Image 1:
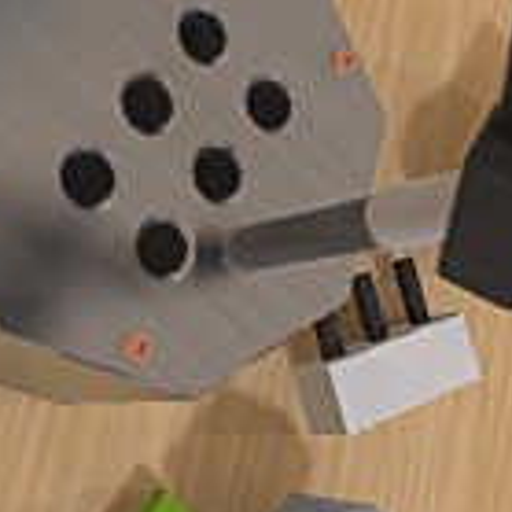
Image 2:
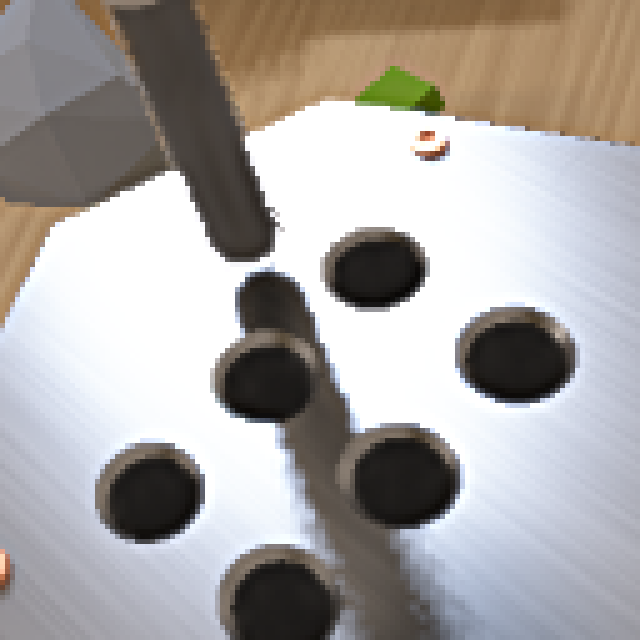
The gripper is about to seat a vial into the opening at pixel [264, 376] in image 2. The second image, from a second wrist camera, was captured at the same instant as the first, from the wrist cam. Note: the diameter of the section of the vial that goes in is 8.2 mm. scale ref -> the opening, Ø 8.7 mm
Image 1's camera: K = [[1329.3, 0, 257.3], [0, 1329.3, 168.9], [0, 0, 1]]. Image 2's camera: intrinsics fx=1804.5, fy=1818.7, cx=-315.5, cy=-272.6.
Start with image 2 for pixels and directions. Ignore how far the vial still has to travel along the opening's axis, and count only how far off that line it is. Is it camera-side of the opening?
No.
